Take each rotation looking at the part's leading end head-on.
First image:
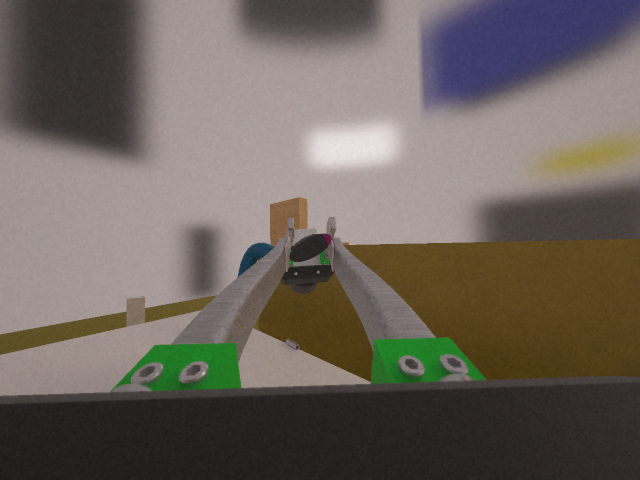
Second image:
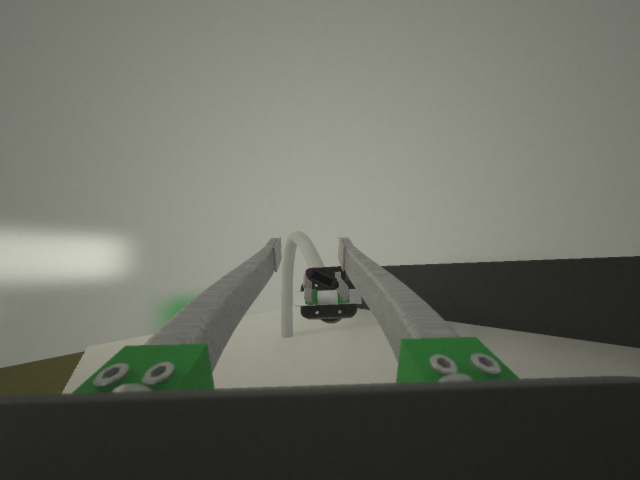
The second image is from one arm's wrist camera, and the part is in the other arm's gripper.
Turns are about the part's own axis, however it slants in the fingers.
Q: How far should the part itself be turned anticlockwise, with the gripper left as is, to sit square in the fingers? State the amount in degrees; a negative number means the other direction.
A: 28
